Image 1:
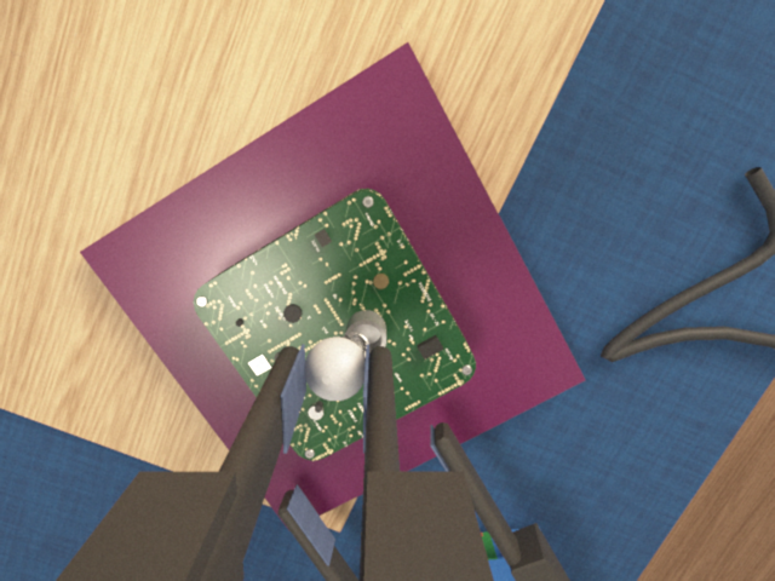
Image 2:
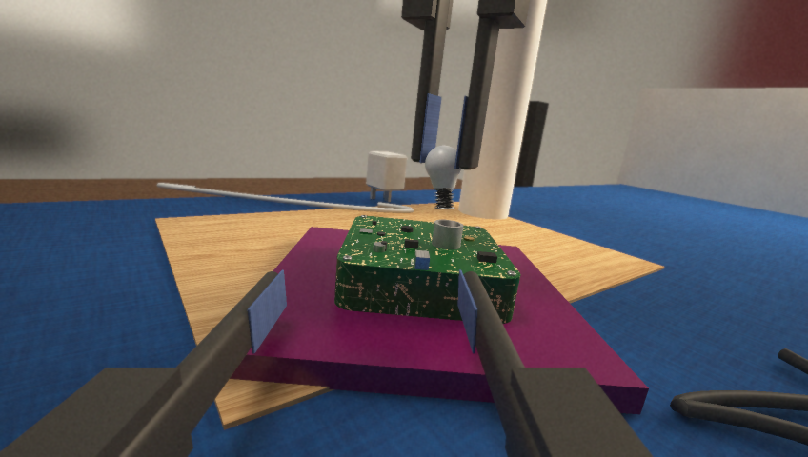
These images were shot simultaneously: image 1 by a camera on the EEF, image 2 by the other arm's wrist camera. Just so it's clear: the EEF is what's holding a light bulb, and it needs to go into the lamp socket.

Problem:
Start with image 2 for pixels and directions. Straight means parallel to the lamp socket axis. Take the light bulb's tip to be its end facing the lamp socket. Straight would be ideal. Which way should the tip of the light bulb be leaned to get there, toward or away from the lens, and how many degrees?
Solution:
Away from the lens, 9°
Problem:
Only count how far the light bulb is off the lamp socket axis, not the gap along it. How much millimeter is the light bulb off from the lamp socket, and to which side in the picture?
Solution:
3.5 mm to the left
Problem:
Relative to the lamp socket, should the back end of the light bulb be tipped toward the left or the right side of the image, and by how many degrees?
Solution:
Toward the right side, 9 degrees
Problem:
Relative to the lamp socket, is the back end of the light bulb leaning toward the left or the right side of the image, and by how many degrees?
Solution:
Toward the left side, 9 degrees
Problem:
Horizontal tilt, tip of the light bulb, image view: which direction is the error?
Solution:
Right
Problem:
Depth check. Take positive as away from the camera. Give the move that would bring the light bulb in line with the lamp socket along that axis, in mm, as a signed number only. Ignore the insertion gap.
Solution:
-1.5
